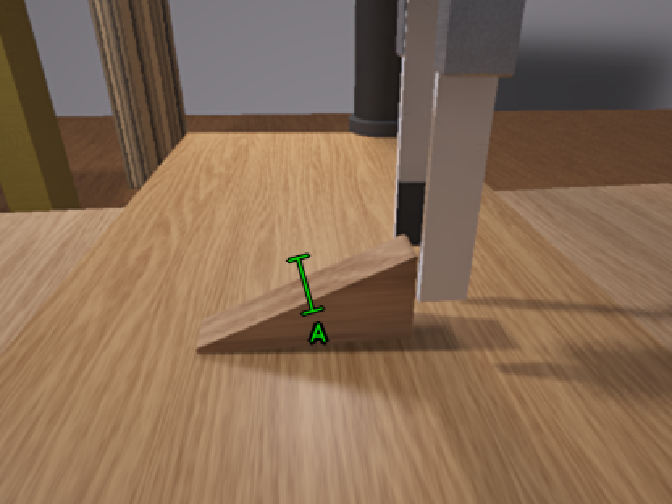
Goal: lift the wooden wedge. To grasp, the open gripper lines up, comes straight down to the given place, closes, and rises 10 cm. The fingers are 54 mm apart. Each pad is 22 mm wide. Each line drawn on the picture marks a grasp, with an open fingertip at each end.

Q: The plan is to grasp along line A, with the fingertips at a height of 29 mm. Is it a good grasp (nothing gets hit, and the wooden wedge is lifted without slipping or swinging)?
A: No
